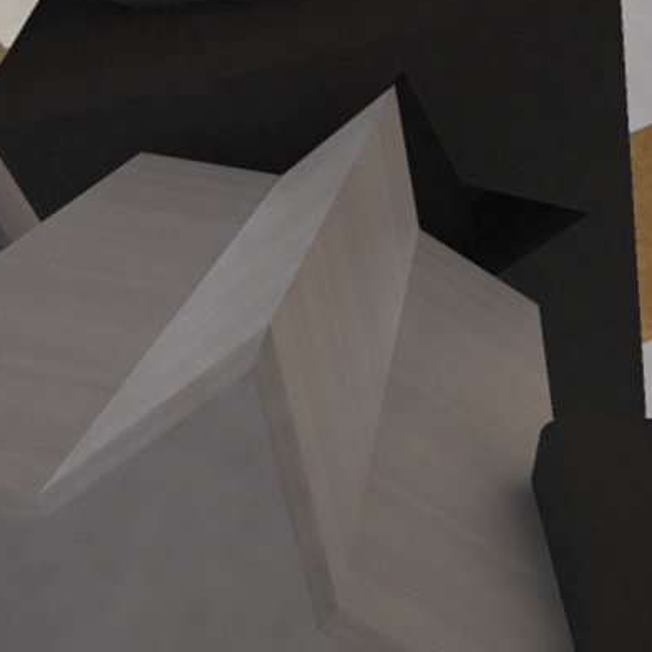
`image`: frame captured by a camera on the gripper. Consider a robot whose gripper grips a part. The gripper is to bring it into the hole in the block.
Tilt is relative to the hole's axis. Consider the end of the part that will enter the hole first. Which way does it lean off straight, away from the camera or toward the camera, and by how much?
Away from the camera, 20°

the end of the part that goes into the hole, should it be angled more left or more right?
left

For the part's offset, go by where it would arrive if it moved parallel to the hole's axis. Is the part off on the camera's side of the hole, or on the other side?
the camera's side

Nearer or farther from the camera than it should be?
nearer

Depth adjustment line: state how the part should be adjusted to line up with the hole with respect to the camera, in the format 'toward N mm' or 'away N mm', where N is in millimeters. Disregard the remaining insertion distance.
away 3.3 mm

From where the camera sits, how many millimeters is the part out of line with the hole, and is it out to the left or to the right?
6.4 mm, to the left

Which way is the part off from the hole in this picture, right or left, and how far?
Left, 6.4 mm

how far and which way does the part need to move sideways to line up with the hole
6.4 mm right

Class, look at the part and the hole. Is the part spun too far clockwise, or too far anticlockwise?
clockwise

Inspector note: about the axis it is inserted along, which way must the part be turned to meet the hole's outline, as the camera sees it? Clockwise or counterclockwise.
counterclockwise
